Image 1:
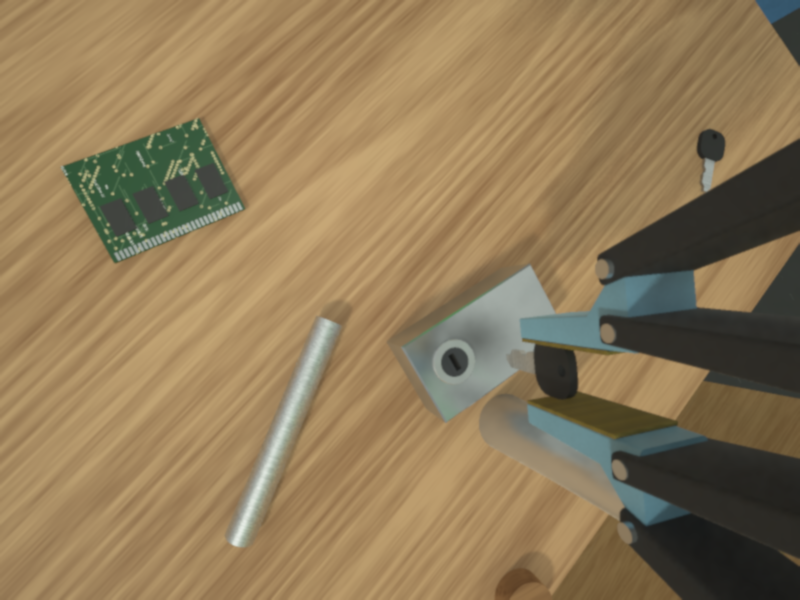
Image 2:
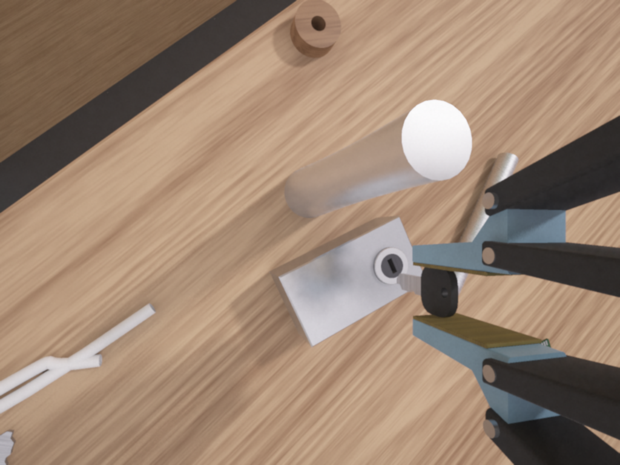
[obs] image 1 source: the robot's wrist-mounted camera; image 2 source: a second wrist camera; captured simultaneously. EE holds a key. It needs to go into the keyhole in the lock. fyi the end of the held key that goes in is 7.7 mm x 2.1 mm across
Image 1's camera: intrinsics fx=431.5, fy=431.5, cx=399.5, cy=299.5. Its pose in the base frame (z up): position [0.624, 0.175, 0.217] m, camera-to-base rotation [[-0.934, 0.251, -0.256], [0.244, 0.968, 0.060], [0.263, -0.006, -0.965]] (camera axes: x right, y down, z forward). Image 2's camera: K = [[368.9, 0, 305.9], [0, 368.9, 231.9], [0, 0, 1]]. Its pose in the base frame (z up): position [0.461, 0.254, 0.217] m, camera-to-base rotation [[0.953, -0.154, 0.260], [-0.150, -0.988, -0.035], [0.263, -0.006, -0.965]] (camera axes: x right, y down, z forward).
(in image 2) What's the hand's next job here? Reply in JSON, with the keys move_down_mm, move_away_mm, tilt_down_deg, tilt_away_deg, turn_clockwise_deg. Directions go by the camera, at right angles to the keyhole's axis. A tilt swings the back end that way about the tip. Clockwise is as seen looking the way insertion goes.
{"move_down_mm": -6.8, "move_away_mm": 10.8, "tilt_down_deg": 0, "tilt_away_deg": 0, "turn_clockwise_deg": -25}
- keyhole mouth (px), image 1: (454, 362)
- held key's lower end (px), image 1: (508, 356)
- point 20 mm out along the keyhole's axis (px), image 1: (473, 368)
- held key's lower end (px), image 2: (398, 281)
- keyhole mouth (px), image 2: (392, 265)
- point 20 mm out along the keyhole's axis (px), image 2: (411, 269)
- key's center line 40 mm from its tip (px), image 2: (453, 293)
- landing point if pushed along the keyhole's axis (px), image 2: (372, 274)
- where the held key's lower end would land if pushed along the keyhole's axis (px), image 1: (477, 349)
